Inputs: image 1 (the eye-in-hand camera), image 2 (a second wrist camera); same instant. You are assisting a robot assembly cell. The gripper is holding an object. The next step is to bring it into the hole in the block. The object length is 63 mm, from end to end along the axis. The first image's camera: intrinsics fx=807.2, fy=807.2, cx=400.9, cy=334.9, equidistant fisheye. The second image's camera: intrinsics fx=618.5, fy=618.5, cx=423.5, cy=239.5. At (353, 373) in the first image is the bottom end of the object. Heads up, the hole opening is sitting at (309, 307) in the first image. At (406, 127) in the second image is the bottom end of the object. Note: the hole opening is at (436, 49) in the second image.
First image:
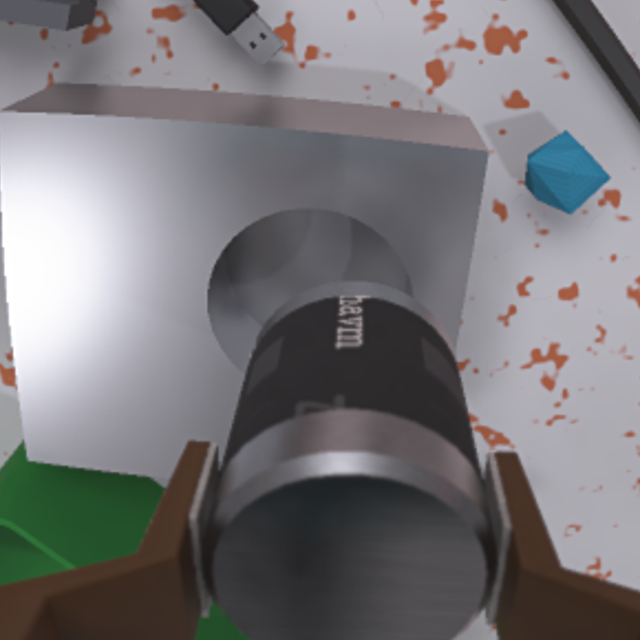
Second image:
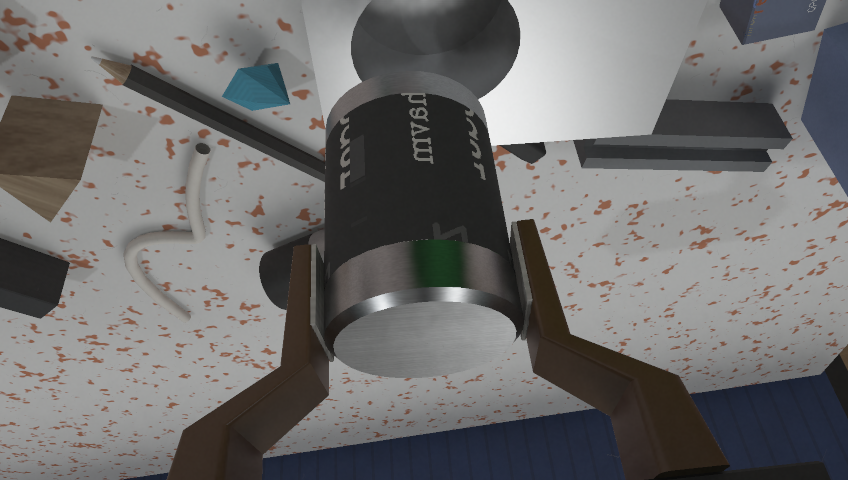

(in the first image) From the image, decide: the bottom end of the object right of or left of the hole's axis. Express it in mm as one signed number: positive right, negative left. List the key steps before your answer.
Leading end at (353, 373), hole at (309, 307)
Gap along the axis ≈ 31.0 mm
Pushed straight in, it lands at (355, 310)
Its miss has a component of 46.2 px right
Scale that way ≈ 4.11 px/mm
Offset = 46.2 / 4.11 = 11.2 mm
=> 11.2
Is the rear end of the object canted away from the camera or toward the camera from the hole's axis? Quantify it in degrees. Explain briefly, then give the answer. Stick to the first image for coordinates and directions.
Leading end at (353, 373)
50 mm back along its center line: (350, 525)
If it were straight, that would be at (347, 529)
The difference has a component of 4.7 px toward the camera
At about 4.85 px/mm, that's 4.7 / 4.85 = 1.0 mm
Its rear end leans asin(1.0 / 50) = 1° that way, so its leading end points away from the camera
=> toward, 1°
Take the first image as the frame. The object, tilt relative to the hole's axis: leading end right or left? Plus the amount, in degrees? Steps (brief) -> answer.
Leading end at (353, 373)
50 mm back along its center line: (350, 525)
If it were straight, that would be at (347, 529)
The difference has a component of 1.8 px right
At about 6.41 px/mm, that's 1.8 / 6.41 = 0.3 mm
Its rear end leans asin(0.3 / 50) = 0° that way
=> 0°
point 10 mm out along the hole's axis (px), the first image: (306, 326)
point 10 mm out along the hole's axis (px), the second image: (439, 72)
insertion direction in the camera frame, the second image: [-0.09, -0.82, 0.56]
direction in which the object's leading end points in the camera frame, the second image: [-0.08, -0.83, 0.55]
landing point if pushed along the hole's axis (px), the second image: (398, 53)
